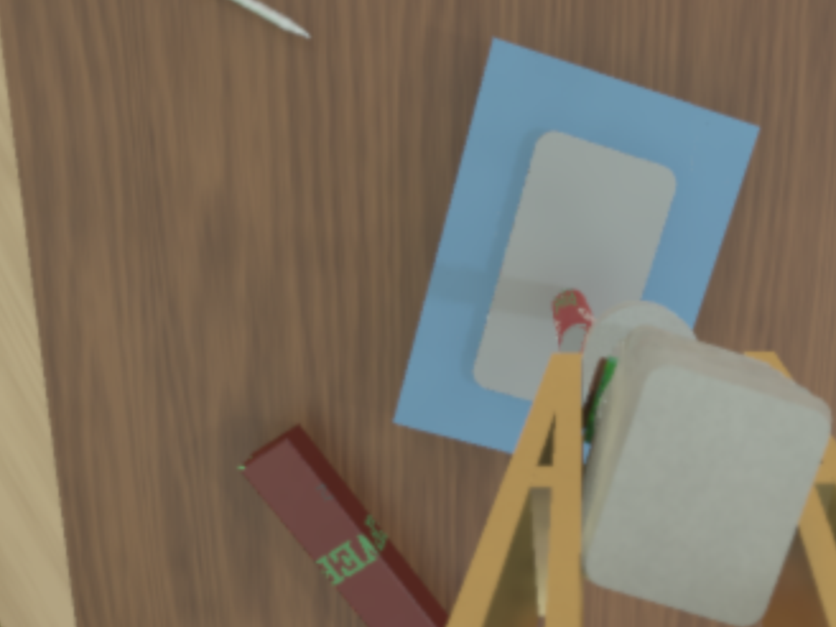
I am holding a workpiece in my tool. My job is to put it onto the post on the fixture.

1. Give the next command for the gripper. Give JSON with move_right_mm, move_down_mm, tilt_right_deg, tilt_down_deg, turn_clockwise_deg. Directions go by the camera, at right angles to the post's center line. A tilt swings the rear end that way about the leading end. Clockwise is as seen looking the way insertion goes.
{"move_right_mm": -9.5, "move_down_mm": 1.0, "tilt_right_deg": 4, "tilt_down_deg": 5, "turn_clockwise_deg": 0}
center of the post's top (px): (583, 350)
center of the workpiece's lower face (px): (637, 355)
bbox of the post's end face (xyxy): [560, 327, 606, 372]
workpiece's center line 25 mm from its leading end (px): (647, 377)
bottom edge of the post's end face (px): (583, 372)
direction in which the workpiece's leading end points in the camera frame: [-0.03, -0.16, 0.99]

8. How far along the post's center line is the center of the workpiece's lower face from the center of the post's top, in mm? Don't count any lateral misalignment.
Can't tell exactly when looking along the axis: roughly 0 to 15 mm. A side view would help.
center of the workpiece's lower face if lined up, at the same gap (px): (587, 362)
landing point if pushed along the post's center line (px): (630, 344)
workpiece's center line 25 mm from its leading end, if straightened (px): (657, 390)
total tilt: 6 degrees
